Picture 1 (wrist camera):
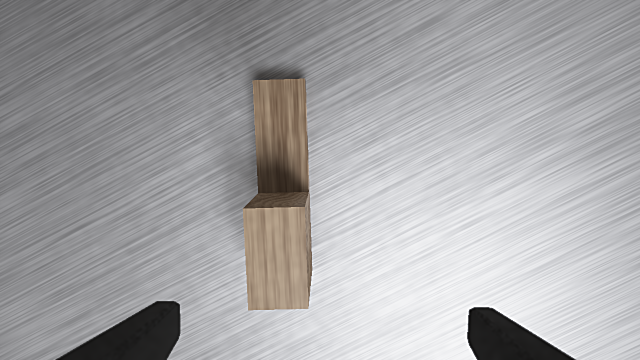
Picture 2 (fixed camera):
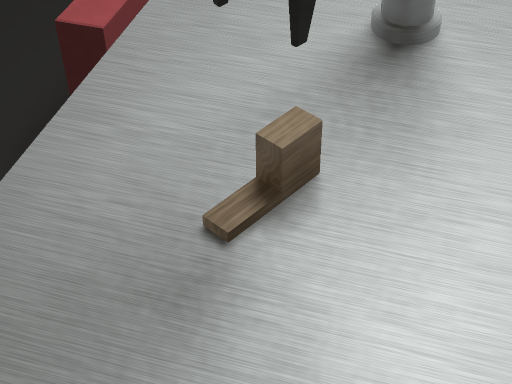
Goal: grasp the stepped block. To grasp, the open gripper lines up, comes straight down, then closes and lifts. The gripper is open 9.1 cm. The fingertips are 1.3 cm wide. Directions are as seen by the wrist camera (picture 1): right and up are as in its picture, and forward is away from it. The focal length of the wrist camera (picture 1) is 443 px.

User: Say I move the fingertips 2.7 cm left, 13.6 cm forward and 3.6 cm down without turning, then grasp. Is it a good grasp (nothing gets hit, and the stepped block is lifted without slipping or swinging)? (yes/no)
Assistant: no

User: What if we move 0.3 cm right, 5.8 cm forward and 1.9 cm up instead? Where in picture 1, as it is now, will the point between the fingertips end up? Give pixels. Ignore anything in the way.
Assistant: (330, 237)
